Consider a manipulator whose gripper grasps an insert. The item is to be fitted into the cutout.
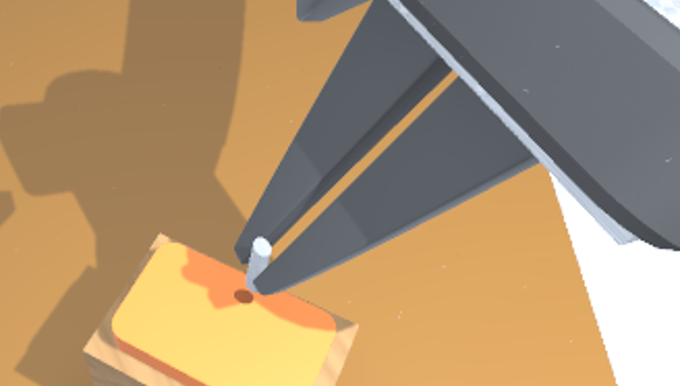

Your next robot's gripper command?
Tilt the insert's tail end 5° further from the camera, pivoting on its tip. Twist it 35° anticlockwise, as seen from its tail end. Shift the insert 3 mm to the left and 2 mm further from the camera. Then slide it straight in.
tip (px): (253, 283)
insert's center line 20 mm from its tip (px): (258, 263)
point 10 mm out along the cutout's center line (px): (245, 285)
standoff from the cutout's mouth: 15 mm
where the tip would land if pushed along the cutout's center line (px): (250, 300)
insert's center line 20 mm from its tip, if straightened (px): (257, 259)
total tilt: 6°
